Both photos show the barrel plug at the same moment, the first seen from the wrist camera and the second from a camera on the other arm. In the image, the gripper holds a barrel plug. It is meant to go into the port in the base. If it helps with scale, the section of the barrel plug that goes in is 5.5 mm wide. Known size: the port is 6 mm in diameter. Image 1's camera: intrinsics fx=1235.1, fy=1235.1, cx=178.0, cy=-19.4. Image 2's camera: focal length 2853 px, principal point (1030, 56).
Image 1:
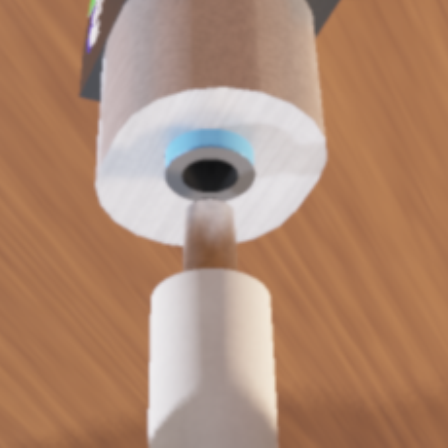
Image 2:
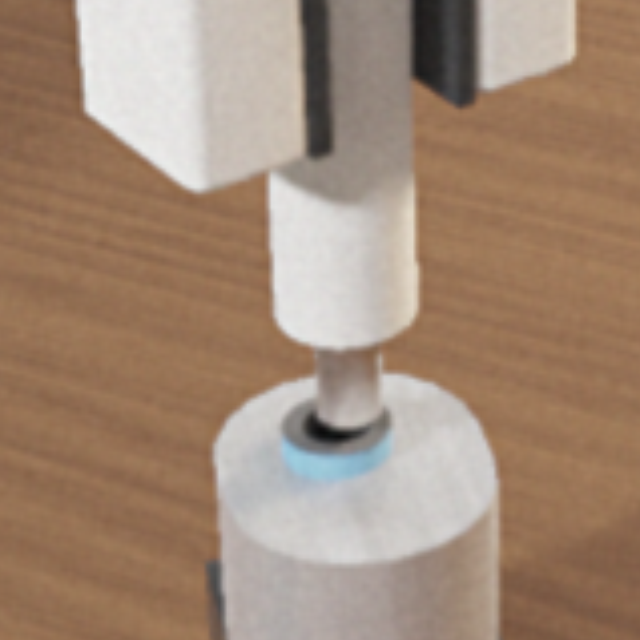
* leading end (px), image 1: (209, 208)
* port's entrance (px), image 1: (210, 175)
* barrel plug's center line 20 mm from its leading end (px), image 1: (212, 387)
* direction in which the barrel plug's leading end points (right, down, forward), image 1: [0.00, -0.70, 0.72]
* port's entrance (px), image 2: (336, 424)
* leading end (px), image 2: (350, 416)
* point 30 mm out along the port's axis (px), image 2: (325, 125)
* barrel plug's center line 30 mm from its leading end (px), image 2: (339, 112)
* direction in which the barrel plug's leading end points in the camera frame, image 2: [-0.08, 0.88, 0.47]
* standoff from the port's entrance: 2.3 mm
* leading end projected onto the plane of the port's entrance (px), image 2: (351, 438)
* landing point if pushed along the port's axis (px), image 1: (208, 189)
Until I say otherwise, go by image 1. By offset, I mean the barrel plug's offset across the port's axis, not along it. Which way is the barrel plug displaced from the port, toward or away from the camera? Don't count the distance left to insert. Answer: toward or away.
away
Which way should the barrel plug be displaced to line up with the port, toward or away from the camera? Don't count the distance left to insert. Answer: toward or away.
toward
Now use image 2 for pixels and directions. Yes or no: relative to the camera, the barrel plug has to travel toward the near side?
No
